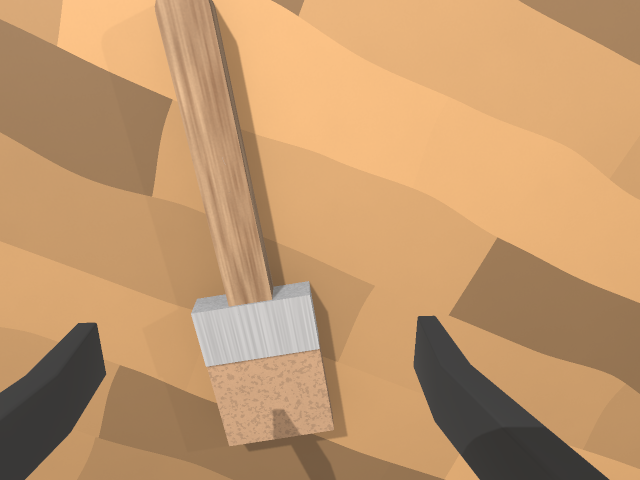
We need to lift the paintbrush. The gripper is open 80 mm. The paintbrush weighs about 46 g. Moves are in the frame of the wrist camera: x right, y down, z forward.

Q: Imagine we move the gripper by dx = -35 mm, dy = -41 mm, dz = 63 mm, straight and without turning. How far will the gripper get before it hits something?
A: All the way
